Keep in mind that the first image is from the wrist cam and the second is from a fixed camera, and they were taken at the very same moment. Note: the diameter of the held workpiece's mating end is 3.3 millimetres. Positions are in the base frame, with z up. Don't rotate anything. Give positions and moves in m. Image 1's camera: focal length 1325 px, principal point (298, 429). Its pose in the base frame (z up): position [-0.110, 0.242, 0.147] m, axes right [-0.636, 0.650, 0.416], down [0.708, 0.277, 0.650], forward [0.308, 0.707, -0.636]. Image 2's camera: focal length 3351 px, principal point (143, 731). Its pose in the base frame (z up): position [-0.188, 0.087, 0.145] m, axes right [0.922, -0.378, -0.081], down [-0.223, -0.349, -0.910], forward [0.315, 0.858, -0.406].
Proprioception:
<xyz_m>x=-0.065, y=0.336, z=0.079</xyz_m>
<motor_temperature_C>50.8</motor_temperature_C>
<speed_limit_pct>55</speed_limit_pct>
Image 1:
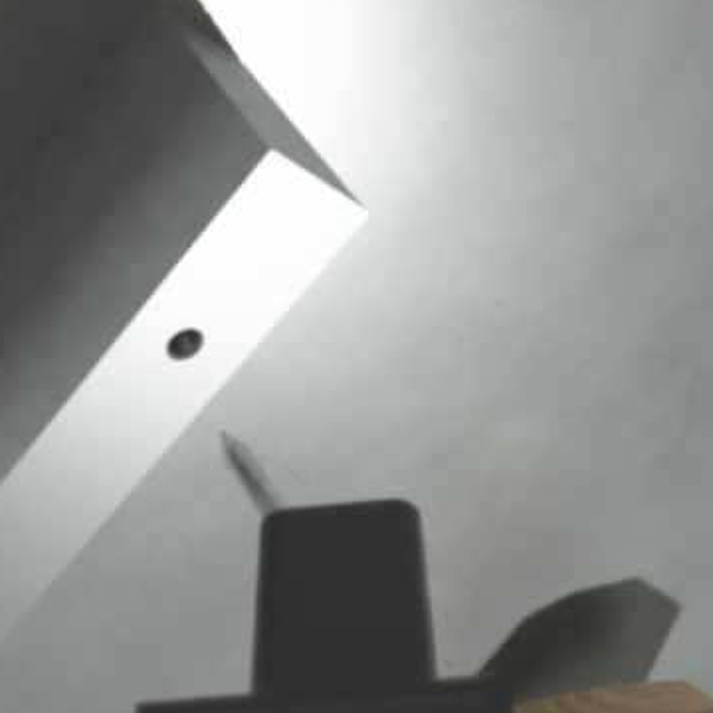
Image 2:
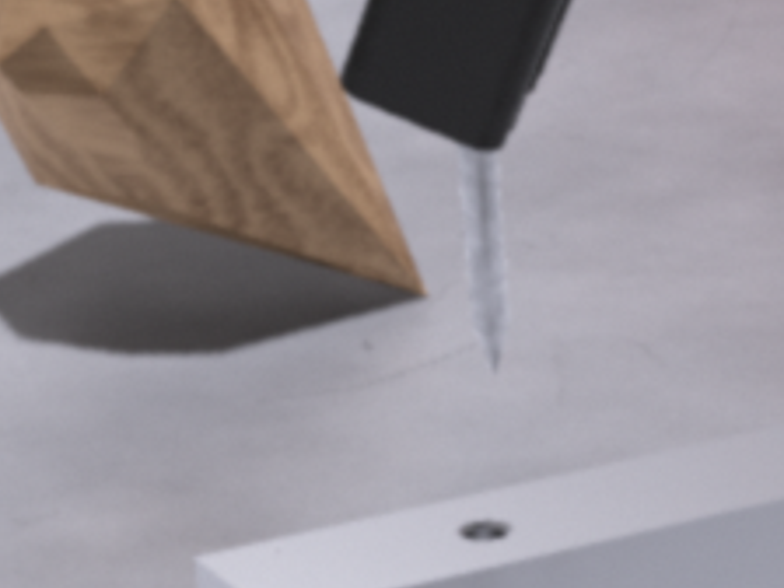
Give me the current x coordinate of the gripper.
-0.065 m

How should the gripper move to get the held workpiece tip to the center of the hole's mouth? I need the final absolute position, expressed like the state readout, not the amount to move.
x=-0.066, y=0.337, z=0.064

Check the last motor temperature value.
50.8 C
